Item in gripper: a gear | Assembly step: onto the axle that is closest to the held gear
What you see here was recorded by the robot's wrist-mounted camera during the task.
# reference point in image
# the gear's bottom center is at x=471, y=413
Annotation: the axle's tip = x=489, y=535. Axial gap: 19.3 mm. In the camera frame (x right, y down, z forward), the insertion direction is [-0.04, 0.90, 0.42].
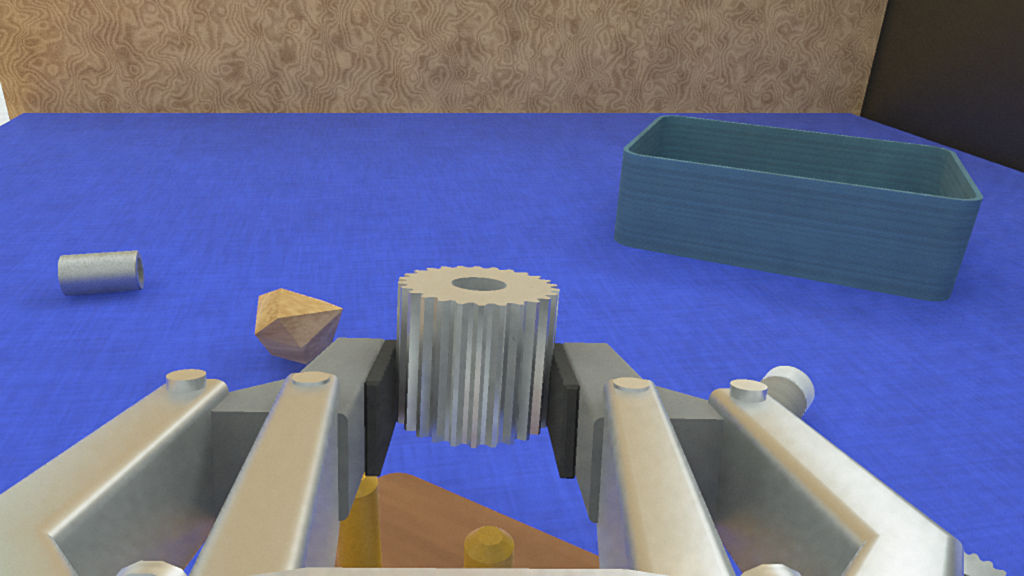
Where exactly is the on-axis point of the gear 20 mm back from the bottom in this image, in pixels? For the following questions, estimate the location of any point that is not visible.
x=478, y=297
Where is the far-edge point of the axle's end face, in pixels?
x=489, y=525
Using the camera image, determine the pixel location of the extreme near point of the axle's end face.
x=489, y=545
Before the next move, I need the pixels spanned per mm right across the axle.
5.9
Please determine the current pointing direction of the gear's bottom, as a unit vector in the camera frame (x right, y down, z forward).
[-0.07, 0.97, 0.24]
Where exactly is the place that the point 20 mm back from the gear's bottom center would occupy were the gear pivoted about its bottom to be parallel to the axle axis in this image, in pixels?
x=474, y=306
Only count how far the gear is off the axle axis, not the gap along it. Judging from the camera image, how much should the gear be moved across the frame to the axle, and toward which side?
3.6 mm toward the right
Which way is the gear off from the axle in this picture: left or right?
left
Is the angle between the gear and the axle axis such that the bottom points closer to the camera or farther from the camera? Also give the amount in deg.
closer, 11°
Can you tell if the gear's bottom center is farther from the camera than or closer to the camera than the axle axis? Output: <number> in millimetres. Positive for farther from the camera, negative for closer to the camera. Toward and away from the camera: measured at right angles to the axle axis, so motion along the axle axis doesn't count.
7.9
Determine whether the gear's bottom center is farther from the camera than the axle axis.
yes
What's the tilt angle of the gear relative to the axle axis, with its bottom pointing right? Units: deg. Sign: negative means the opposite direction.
-1
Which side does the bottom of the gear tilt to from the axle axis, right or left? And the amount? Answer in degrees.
left, 1°
